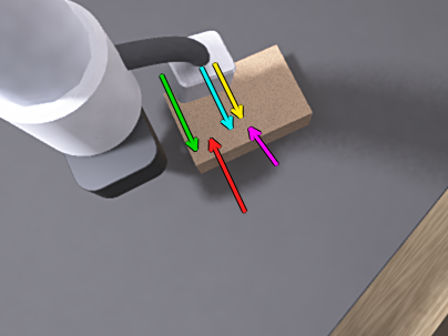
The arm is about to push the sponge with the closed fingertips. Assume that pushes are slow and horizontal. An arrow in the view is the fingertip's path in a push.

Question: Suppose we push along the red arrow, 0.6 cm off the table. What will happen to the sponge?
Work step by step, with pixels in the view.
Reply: The push goes from (244, 211) to (211, 140).
In the view, it goes mostly up.
The center of mass is at (238, 109). Projected to the push's height, it's at (239, 113).
The push's line passes left of the center of mass.
Pushing up, left of the center of mass, turns it clockwise.
Answer: It slides, and turns clockwise by about 25° (seen from above).
